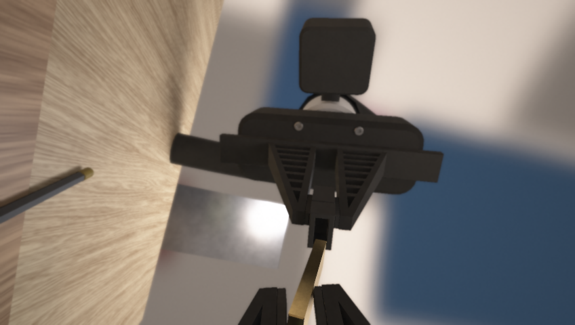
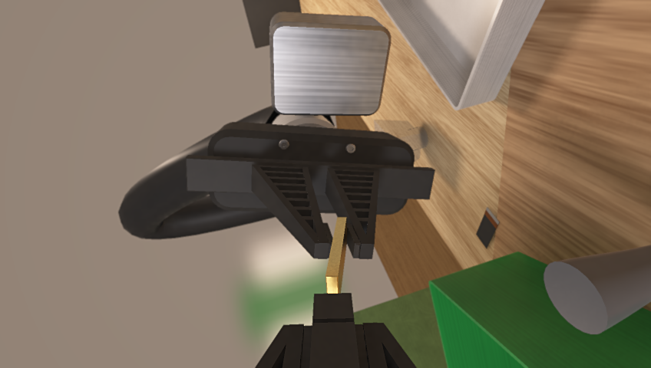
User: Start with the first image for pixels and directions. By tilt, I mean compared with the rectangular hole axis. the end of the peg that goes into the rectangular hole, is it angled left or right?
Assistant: right
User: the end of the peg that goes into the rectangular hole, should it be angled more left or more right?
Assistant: left
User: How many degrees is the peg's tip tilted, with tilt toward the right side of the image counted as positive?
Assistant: 7°
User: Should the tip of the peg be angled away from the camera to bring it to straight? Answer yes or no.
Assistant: no
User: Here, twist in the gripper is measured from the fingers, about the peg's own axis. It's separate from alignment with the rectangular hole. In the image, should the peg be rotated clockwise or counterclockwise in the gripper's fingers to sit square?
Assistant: counterclockwise
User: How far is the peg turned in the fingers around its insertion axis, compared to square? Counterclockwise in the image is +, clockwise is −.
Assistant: -9°
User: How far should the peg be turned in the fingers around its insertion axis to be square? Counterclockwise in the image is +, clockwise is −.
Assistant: 9°
